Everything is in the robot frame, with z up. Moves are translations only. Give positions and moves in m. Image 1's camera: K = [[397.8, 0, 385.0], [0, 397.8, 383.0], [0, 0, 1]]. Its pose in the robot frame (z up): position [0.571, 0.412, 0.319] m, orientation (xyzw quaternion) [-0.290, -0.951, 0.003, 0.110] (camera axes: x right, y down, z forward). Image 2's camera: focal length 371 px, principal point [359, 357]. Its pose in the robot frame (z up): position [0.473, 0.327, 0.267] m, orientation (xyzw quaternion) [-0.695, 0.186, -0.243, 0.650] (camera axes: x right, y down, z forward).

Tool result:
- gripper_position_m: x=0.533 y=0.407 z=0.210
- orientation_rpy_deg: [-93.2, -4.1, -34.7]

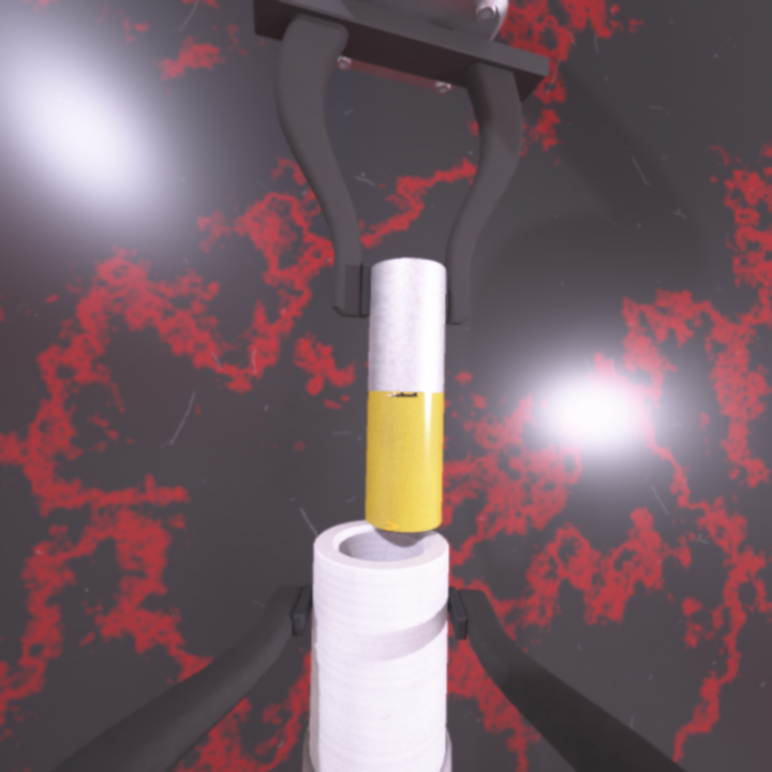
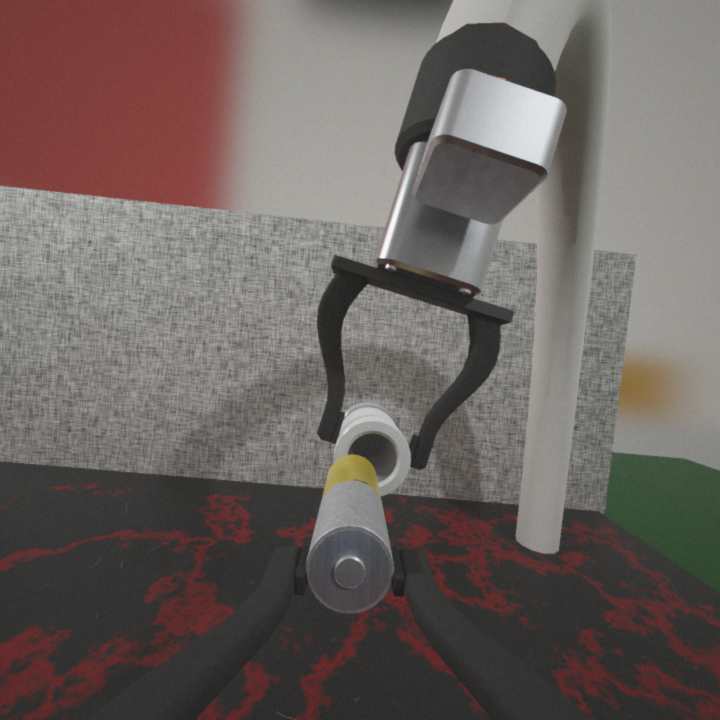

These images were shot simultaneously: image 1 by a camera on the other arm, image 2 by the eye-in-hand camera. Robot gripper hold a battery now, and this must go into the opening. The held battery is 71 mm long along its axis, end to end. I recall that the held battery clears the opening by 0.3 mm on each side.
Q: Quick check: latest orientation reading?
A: [-93.2, -4.1, -34.7]
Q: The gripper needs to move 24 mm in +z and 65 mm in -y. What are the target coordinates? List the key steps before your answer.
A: Now at x=0.533 y=0.407 z=0.210
Move by x=0.000 y=-0.065 z=0.024
x: 0.533 + 0.000 = 0.533
y: 0.407 - 0.065 = 0.342
z: 0.210 + 0.024 = 0.234
=> x=0.533 y=0.342 z=0.234
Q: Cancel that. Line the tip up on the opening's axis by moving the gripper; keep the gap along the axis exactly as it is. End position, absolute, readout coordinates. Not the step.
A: x=0.540 y=0.403 z=0.219
